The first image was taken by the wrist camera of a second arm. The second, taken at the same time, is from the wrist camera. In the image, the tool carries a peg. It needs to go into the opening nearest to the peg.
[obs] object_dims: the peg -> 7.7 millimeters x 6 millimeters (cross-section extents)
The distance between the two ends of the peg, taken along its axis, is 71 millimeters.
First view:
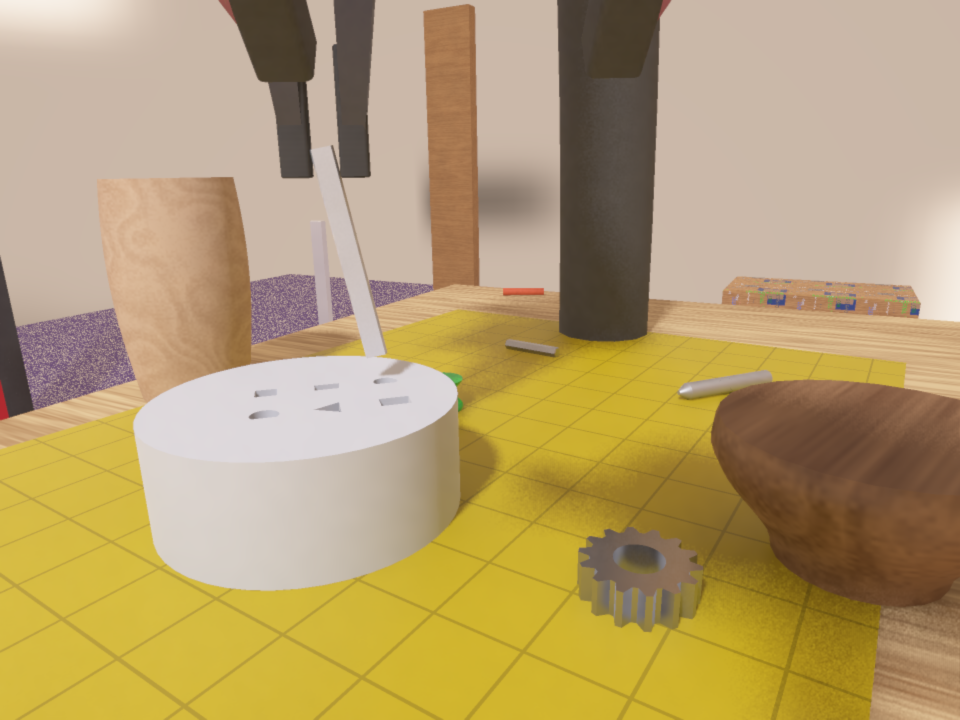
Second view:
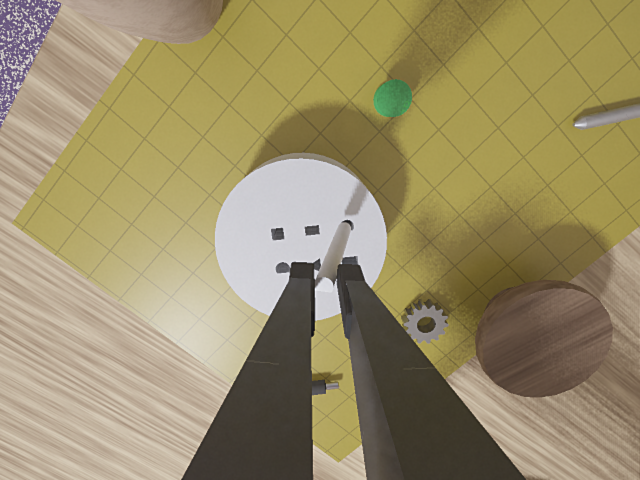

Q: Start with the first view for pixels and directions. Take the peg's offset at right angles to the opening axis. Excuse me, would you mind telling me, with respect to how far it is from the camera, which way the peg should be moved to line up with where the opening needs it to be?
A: Nearer the camera
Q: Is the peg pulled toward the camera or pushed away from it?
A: pushed
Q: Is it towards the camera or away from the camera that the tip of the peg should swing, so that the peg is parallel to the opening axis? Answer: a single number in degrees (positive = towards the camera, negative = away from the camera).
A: 2
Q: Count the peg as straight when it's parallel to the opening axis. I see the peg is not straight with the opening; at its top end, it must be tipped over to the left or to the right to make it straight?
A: It must be tipped to the right.
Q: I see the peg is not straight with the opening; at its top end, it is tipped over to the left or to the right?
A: It is tipped to the left.
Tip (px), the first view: [376, 354]
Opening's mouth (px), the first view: [385, 380]
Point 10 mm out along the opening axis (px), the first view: [383, 353]
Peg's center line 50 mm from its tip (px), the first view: [339, 213]
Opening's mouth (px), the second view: [346, 226]
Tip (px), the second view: [344, 228]
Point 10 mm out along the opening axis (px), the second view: [348, 231]
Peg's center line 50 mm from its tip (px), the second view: [331, 264]
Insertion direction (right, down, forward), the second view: [0.00, -0.31, 0.95]
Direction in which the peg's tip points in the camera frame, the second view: [0.19, -0.34, 0.92]
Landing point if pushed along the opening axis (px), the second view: [342, 224]
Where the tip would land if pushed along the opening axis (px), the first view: [378, 380]
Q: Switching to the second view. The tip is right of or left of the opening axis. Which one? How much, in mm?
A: Left, 1.8 mm
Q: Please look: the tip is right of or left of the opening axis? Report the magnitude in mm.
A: Left, 1.8 mm
